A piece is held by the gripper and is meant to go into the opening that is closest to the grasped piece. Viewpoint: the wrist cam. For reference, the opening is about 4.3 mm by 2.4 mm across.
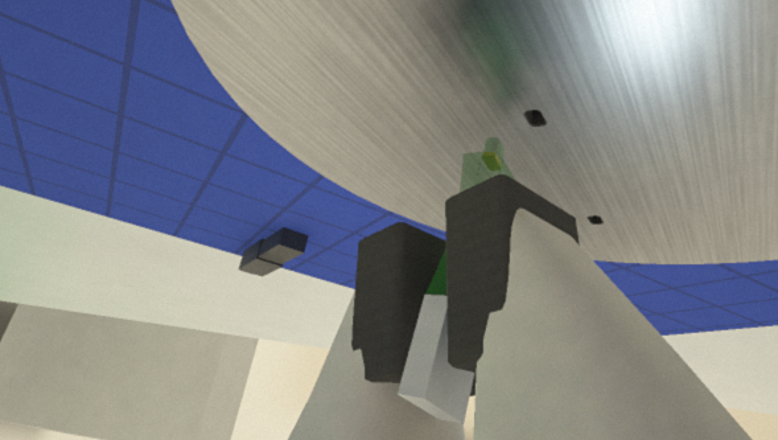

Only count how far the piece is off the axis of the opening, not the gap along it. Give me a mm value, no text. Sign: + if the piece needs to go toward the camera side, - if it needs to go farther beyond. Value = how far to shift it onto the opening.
1.9
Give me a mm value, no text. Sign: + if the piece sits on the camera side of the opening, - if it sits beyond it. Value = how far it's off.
-1.9
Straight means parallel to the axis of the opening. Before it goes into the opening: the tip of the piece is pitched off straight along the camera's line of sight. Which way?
Away from the lens
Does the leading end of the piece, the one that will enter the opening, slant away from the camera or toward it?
away
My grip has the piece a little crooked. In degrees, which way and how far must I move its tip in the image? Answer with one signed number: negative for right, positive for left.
5°
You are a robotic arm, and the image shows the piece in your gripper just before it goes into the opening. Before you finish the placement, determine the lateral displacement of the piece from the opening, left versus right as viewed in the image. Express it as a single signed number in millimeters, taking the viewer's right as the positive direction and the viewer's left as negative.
-5.8 mm
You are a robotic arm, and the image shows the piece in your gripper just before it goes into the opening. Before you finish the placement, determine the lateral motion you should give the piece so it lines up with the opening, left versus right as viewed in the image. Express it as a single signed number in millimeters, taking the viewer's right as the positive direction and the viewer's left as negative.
+5.8 mm
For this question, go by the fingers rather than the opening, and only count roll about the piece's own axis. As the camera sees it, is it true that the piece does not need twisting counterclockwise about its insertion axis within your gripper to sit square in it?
No
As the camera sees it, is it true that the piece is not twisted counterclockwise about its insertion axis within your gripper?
Yes
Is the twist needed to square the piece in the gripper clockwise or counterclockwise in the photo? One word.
counterclockwise
